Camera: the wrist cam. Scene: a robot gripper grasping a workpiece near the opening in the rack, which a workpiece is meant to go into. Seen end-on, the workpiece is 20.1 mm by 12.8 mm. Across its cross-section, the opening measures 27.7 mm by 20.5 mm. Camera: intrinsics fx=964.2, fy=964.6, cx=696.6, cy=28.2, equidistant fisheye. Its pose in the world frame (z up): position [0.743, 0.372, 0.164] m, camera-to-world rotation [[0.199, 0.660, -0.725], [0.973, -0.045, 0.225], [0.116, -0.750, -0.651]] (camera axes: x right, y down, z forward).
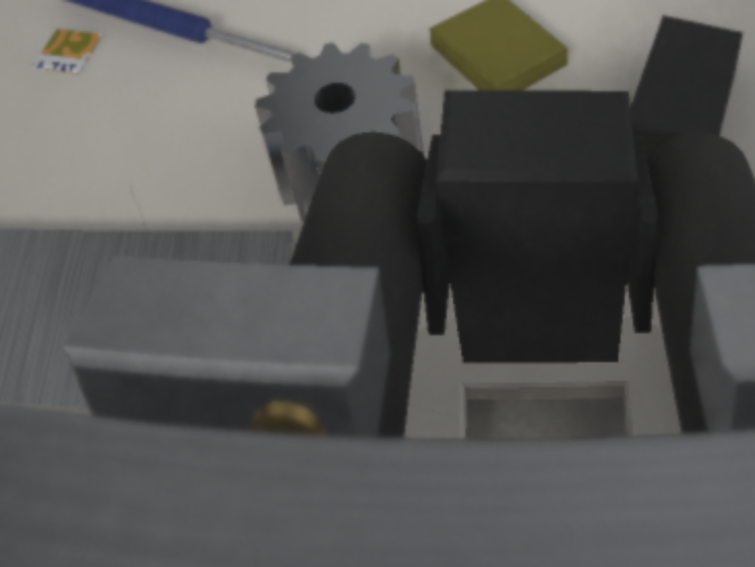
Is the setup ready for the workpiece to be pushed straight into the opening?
Yes. It's lined up and straight, so guide it straight in.

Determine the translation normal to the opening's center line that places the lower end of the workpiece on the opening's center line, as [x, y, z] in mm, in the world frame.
[-0.6, 0.6, 0.0]

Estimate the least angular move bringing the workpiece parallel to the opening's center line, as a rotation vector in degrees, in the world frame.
[0, 0, 0]

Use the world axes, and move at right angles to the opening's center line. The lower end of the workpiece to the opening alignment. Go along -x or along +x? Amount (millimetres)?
-x, 0.6 mm

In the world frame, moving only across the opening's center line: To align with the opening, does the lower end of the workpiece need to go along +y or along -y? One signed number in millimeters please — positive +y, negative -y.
+0.6
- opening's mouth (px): [546, 438]
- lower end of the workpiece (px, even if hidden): [539, 324]
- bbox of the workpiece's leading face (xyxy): [469, 289, 611, 360]
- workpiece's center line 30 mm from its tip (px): [536, 182]
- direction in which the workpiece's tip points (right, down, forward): [-0.12, 0.75, 0.65]
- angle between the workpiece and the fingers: 71 degrees
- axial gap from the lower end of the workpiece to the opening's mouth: 38.7 mm
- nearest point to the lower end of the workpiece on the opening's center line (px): [543, 320]
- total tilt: 0 degrees
